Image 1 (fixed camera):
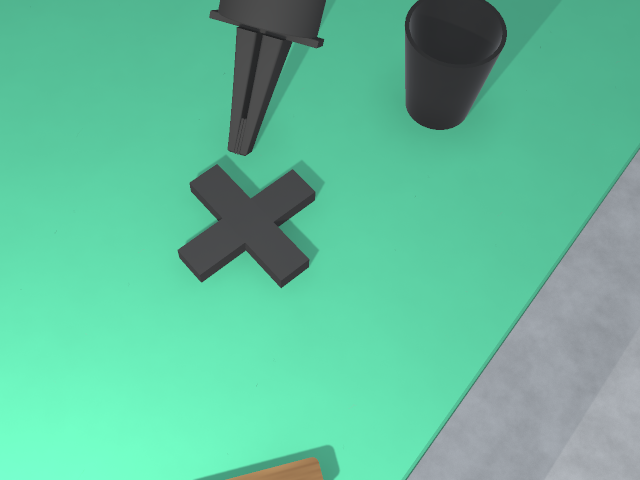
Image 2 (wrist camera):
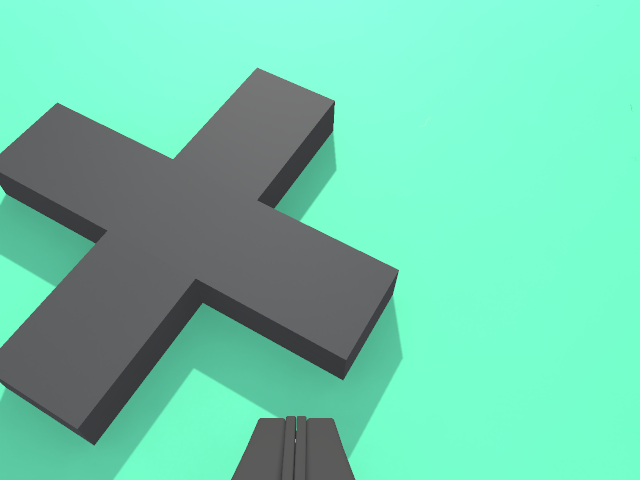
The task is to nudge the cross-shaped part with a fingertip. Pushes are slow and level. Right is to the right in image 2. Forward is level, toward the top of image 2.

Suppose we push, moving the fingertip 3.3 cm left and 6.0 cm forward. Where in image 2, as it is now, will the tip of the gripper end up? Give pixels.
(178, 222)

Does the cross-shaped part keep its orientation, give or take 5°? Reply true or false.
true
